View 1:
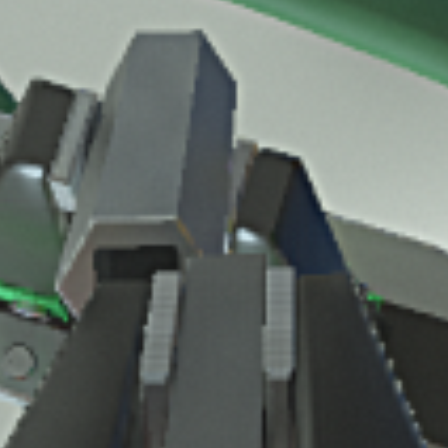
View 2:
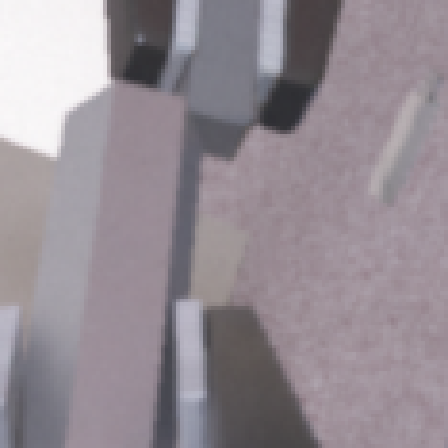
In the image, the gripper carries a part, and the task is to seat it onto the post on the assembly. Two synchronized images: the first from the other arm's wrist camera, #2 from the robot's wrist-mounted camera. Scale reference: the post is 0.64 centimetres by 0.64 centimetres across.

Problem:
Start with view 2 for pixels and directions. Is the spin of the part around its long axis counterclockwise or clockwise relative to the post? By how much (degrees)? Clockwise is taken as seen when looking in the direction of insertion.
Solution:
0 degrees

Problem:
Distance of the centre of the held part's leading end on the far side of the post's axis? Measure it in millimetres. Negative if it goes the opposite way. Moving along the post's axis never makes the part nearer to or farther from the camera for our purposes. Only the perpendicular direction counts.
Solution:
-1.6

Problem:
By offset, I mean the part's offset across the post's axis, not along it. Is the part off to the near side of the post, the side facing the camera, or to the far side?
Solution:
near

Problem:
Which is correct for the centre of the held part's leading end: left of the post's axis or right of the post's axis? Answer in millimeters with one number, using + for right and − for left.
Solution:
-7.1

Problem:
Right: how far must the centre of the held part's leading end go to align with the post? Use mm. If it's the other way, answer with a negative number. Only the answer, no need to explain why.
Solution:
7.1

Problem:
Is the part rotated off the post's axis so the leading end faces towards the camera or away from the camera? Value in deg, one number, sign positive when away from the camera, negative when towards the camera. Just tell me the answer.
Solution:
0
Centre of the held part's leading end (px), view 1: [137, 286]
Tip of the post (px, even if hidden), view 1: [229, 289]
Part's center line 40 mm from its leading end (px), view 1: [166, 118]
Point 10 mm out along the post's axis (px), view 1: [232, 241]
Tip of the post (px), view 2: [210, 136]
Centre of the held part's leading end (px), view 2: [133, 127]
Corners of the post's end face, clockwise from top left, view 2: [191, 110], [246, 125], [229, 162], [175, 148]
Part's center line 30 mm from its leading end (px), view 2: [100, 399]
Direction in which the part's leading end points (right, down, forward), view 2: [0.09, -0.68, 0.73]
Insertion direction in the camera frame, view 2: [0.08, -0.68, 0.73]
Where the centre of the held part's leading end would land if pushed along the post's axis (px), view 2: [135, 117]
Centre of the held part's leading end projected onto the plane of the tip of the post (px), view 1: [136, 292]

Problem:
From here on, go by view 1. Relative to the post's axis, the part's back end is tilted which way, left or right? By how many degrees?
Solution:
0 degrees
